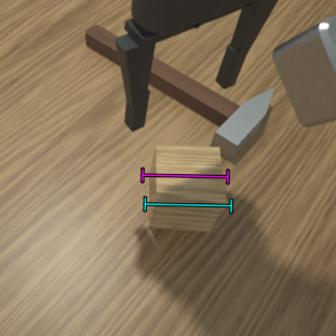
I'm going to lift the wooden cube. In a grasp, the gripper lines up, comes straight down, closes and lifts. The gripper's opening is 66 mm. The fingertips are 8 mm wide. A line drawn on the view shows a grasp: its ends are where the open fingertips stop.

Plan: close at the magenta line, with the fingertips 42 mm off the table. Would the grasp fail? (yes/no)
no
